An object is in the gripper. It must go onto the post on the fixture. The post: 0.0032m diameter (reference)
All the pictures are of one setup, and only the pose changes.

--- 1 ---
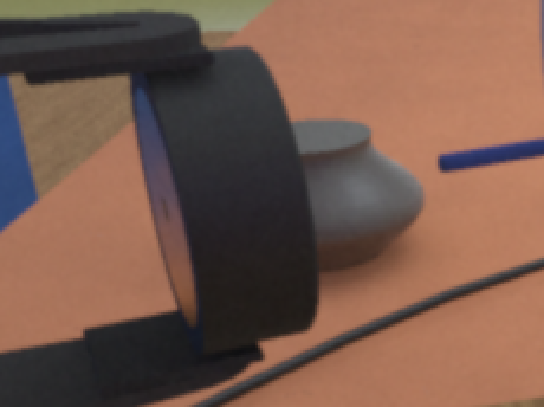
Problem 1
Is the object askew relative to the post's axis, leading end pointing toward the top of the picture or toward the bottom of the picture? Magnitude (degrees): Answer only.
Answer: 0 deg
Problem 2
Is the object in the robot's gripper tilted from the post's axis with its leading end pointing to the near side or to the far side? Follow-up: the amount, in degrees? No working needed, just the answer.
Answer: 0 deg
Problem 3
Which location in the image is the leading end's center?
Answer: (278, 191)
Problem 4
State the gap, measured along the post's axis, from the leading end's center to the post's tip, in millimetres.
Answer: 27 mm

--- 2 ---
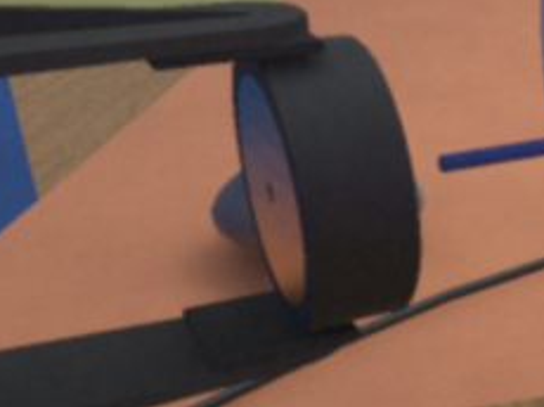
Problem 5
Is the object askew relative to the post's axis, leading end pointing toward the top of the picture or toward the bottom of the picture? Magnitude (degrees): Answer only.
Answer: 0 deg
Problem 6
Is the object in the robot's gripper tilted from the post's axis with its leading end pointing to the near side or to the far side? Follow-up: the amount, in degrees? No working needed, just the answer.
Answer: 0 deg
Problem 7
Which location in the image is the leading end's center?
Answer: (374, 175)
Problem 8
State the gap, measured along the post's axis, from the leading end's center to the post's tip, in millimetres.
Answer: 11 mm

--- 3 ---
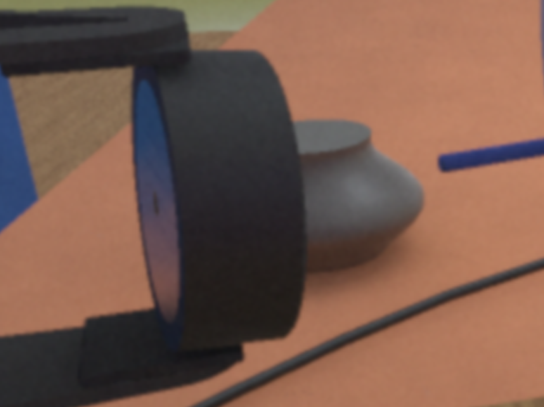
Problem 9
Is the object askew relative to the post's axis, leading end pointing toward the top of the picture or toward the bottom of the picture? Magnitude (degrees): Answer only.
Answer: Down, 6 deg
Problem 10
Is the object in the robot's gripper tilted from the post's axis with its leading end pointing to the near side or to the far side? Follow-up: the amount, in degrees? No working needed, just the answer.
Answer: Far side, 2 deg
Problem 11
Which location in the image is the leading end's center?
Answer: (269, 197)
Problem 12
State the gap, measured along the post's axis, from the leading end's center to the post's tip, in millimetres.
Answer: 29 mm

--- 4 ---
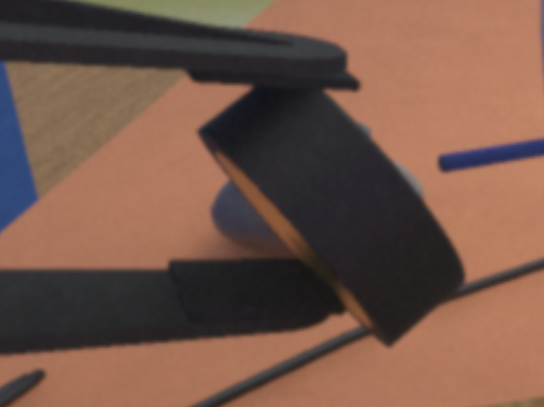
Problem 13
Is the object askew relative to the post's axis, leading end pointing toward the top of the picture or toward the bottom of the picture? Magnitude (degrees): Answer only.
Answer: Up, 29 deg
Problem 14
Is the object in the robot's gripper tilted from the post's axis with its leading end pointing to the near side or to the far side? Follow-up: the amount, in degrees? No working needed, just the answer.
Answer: Near side, 5 deg
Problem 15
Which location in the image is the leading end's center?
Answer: (375, 177)
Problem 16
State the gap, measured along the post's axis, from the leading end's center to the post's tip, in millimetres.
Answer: 11 mm

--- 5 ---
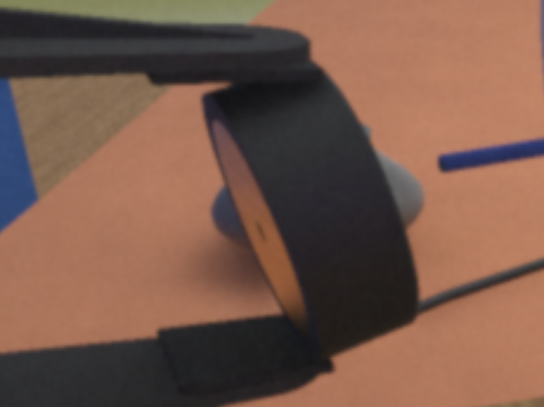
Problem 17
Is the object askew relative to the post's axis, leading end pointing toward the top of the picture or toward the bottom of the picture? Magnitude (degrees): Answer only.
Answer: Up, 10 deg
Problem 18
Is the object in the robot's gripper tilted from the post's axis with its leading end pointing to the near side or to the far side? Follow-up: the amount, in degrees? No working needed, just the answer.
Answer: Near side, 2 deg
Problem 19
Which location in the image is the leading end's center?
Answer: (360, 194)
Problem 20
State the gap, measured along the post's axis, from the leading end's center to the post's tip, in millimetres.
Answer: 14 mm

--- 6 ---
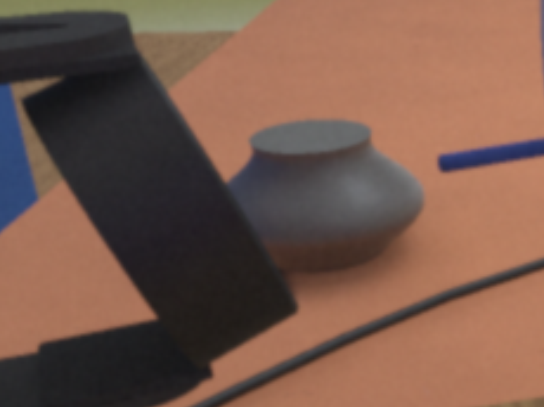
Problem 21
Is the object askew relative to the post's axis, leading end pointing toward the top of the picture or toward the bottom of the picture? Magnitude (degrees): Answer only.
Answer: Up, 19 deg
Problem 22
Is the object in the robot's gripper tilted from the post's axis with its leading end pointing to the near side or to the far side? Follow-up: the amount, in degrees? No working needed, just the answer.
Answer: Near side, 7 deg
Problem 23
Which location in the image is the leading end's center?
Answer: (220, 182)
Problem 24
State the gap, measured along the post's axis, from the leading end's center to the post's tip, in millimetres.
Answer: 36 mm

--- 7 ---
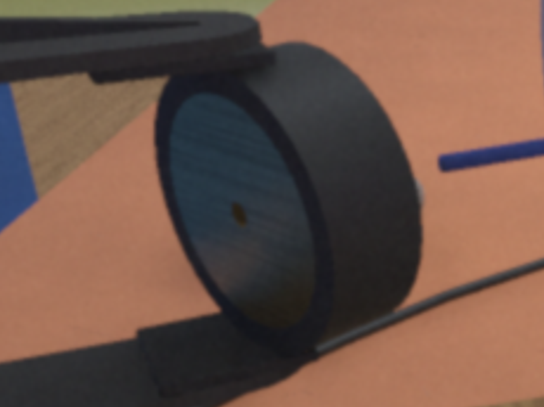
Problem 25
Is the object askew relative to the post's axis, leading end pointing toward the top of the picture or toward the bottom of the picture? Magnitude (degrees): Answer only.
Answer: Up, 8 deg
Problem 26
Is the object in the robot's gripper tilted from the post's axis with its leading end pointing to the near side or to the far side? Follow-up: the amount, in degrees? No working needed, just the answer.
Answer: Far side, 19 deg
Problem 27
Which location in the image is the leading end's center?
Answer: (332, 183)
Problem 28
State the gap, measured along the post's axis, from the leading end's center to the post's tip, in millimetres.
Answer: 19 mm

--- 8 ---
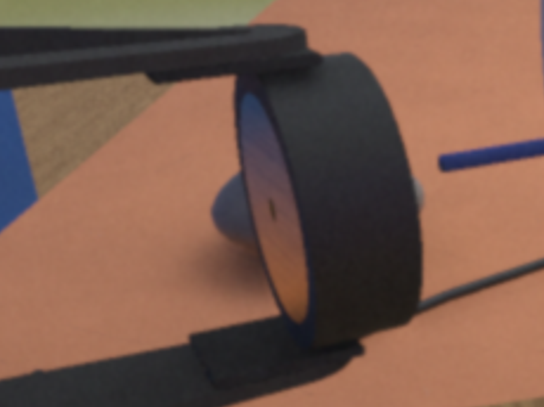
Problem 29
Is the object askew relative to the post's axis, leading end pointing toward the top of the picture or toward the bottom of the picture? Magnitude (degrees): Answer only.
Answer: 0 deg
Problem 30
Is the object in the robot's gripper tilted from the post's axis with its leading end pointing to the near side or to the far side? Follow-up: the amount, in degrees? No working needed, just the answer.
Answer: 0 deg
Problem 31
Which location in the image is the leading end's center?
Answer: (376, 191)
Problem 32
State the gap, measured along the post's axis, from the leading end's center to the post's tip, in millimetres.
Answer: 12 mm
